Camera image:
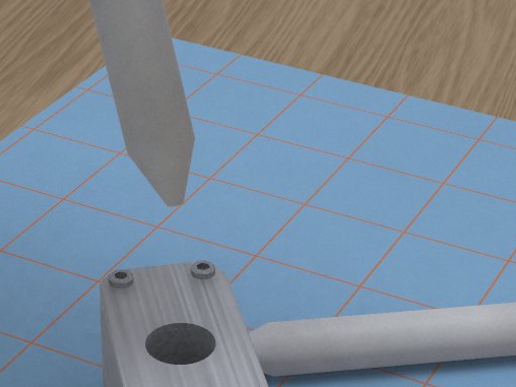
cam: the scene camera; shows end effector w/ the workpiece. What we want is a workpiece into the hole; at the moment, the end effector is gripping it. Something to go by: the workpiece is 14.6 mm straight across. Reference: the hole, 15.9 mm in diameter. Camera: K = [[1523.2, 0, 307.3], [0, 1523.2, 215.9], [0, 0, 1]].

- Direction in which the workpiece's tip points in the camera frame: [0.20, 0.93, 0.29]
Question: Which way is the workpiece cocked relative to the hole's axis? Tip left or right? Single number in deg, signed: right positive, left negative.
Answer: 13
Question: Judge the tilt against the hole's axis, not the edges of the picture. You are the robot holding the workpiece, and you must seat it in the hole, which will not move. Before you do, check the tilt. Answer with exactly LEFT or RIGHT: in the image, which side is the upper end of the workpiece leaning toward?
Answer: LEFT
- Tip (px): (175, 203)
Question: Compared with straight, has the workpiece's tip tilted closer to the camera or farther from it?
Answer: Closer to the camera.
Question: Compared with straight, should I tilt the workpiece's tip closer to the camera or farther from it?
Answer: Farther from the camera.
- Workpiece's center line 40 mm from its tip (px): (131, 20)
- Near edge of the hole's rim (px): (180, 364)
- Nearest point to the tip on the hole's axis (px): (179, 201)
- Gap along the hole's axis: 37.4 mm
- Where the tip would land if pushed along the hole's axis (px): (176, 346)
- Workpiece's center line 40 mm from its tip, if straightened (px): (173, 31)
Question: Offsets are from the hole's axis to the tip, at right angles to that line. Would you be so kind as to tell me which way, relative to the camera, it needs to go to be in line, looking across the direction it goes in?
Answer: Away from the camera
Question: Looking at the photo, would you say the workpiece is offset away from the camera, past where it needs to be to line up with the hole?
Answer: No
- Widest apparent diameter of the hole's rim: 71 px
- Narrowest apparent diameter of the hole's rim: 42 px
